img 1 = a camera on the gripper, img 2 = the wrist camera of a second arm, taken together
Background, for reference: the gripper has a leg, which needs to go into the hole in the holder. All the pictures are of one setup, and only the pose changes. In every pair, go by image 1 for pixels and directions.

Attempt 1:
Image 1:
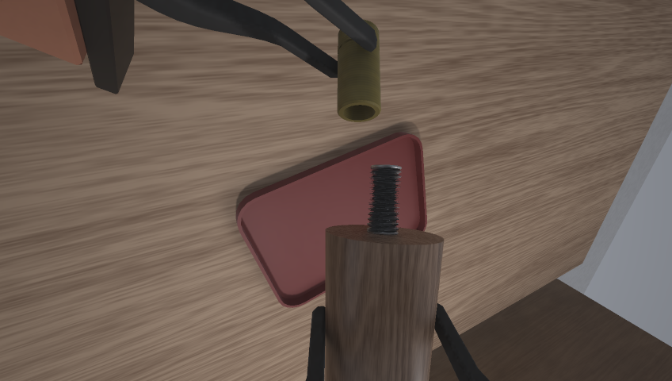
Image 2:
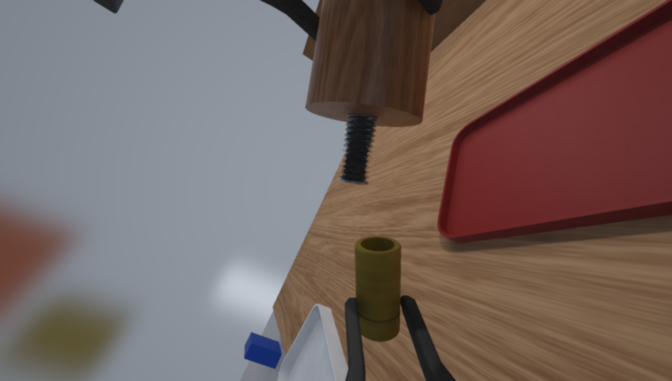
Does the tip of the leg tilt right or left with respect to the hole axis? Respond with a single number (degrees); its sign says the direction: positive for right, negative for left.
4.1
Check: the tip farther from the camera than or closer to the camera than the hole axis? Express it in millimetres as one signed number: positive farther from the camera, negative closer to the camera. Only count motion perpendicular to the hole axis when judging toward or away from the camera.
-1.1
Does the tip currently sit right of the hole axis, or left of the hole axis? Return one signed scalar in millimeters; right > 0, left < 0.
6.6

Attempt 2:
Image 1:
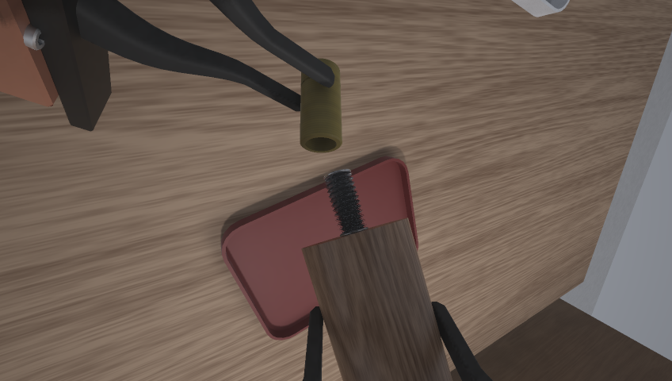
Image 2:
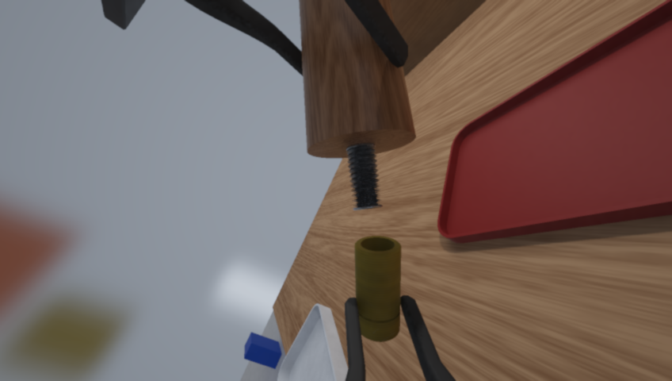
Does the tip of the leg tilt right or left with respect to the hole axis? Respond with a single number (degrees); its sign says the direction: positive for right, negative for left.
-15.0
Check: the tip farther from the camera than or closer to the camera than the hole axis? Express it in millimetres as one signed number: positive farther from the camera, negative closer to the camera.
0.9
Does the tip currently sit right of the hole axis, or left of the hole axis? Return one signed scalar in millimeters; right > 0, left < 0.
4.2

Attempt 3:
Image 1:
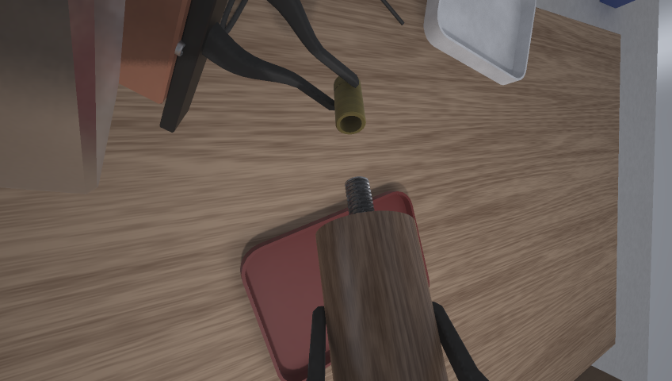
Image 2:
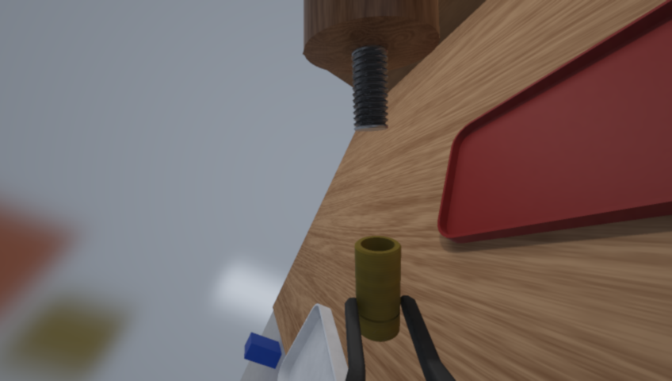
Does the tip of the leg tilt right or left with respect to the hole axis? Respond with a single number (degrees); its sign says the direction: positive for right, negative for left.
-3.5
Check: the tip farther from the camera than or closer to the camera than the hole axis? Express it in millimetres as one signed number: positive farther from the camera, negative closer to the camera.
-2.1
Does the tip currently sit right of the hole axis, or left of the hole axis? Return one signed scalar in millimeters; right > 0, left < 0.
0.2

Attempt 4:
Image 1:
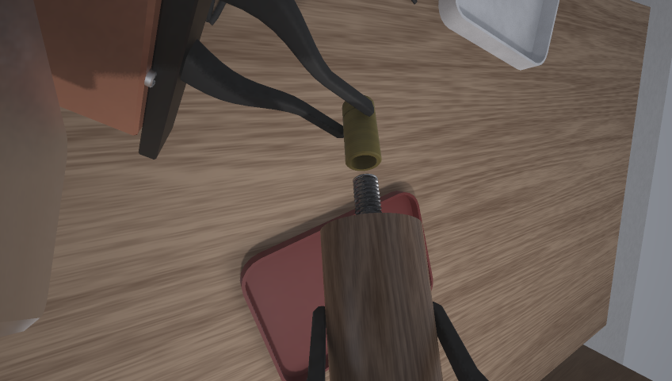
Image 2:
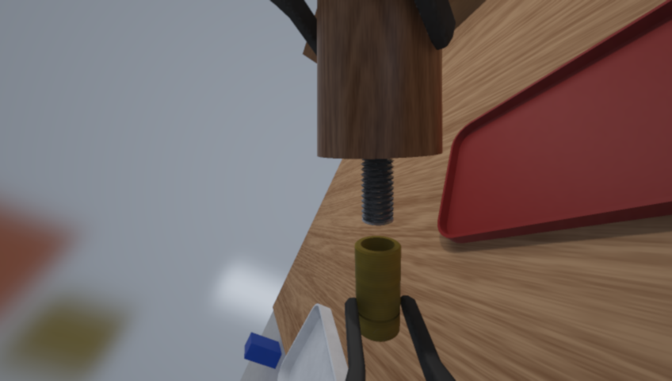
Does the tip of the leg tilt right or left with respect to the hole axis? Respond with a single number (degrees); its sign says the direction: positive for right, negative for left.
0.0
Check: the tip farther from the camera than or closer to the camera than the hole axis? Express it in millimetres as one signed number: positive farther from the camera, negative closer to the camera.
0.0
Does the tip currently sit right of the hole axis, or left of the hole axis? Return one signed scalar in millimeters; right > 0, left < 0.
0.0

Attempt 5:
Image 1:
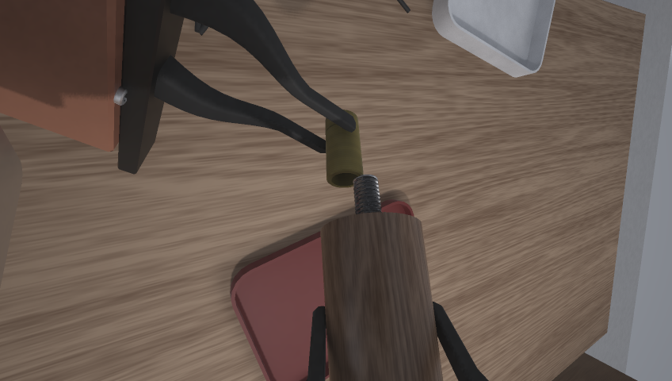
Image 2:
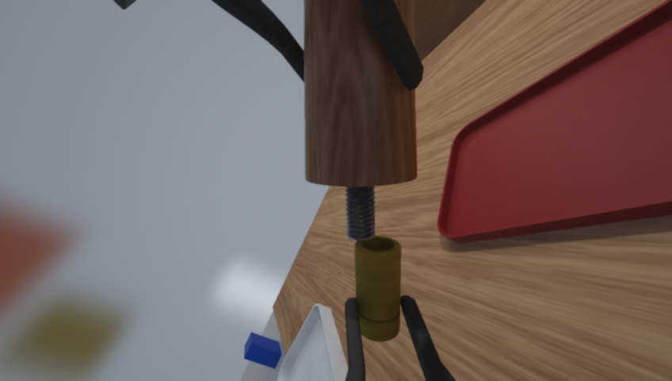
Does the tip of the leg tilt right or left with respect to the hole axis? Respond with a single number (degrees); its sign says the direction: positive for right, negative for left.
0.2
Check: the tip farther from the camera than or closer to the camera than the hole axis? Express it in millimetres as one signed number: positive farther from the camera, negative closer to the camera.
0.9
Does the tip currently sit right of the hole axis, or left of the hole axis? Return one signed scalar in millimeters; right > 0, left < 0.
6.3

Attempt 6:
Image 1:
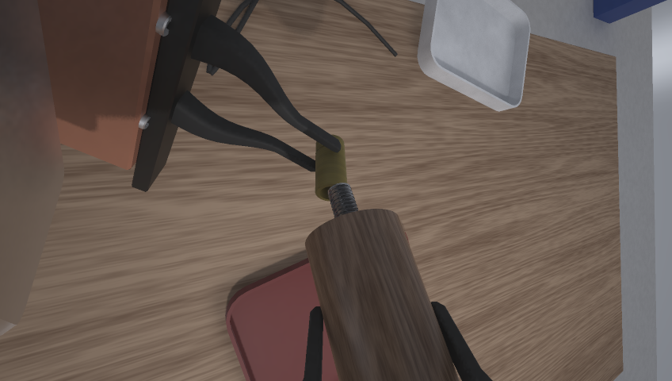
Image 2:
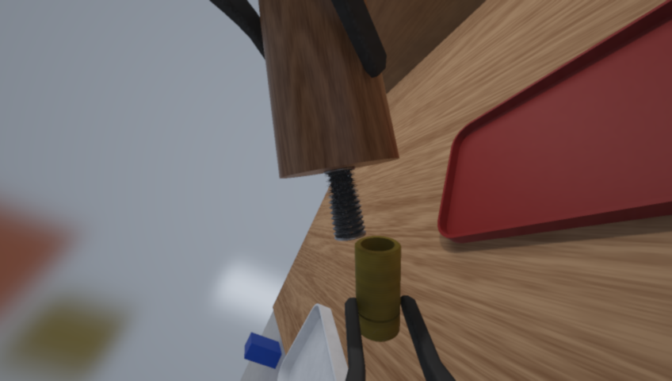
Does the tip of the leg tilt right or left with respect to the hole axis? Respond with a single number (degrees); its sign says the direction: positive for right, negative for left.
-12.0
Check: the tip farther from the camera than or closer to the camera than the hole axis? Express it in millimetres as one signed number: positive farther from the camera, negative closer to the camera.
-6.8
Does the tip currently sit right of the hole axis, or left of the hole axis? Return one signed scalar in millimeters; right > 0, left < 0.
2.6
